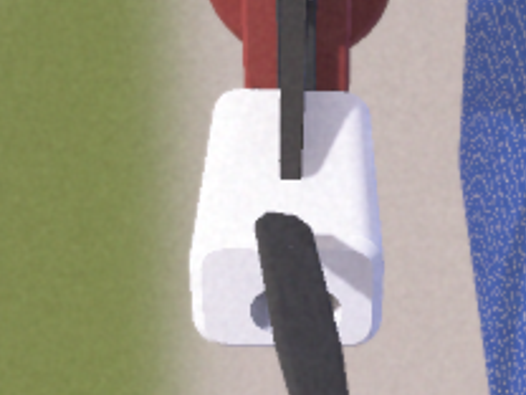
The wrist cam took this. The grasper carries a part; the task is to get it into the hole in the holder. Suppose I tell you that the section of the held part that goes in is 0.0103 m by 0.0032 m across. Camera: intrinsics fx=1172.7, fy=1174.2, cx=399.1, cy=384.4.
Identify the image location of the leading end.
(281, 217)

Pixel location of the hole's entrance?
(296, 311)

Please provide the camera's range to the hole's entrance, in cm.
22.1 cm

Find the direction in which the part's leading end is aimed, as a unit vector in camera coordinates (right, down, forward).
[-0.18, -0.59, 0.79]

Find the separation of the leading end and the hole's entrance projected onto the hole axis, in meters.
0.0016

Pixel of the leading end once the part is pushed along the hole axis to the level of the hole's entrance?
(281, 213)

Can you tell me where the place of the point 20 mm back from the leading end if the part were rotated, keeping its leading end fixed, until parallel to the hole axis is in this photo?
(278, 277)

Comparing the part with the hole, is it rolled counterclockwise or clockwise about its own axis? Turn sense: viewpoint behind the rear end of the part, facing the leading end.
Clockwise

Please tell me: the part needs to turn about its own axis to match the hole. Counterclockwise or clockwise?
Counterclockwise

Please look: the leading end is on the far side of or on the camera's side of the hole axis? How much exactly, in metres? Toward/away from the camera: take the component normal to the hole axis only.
0.0206 m to the camera's side

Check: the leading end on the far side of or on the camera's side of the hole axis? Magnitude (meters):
0.0206 m to the camera's side

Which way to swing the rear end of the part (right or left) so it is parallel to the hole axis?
Left

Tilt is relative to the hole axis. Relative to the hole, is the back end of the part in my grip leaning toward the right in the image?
Yes

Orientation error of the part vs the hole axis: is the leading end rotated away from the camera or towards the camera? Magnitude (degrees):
1 deg away

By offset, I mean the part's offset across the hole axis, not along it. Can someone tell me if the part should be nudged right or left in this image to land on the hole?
It should be nudged right.
